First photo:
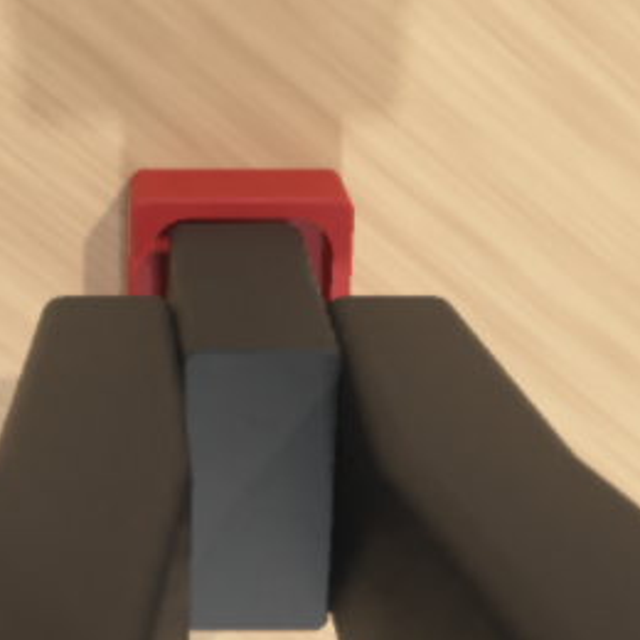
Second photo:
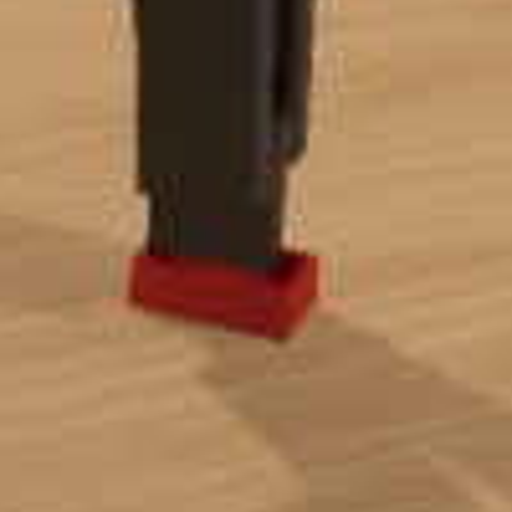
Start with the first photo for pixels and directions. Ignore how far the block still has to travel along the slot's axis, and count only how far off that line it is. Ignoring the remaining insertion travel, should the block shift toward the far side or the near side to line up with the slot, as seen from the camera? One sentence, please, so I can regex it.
It should shift toward the far side.
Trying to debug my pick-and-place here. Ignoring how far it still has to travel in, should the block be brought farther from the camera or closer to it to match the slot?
Farther
